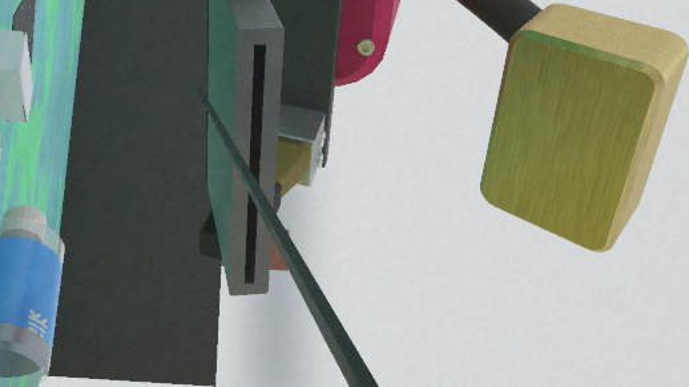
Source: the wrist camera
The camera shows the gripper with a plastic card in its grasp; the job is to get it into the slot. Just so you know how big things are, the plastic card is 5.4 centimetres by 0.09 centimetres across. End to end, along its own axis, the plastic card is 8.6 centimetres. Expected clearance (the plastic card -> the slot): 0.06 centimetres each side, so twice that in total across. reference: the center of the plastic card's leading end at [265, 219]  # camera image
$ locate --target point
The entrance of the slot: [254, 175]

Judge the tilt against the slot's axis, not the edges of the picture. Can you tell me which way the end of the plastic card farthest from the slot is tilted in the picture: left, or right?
Right
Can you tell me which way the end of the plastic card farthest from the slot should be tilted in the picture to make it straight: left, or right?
Left
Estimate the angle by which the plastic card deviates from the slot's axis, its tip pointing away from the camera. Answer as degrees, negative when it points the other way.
17
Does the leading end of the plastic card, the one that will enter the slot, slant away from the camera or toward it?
away
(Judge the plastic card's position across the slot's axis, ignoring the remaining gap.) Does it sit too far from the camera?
Yes.
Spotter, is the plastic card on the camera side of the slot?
No
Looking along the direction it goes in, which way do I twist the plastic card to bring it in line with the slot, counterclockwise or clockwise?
Twist it 24° clockwise.
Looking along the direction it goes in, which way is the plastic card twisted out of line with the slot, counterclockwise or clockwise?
It's twisted 24° counterclockwise out of line.
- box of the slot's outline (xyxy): [244, 46, 266, 282]
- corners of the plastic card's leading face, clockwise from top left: [199, 95], [203, 93], [327, 335], [323, 337]
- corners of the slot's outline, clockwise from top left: [254, 46], [266, 46], [254, 282], [244, 282]
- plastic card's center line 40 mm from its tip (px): [337, 351]
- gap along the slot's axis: 9 mm
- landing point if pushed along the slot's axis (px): [255, 186]
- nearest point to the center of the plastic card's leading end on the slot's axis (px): [263, 208]
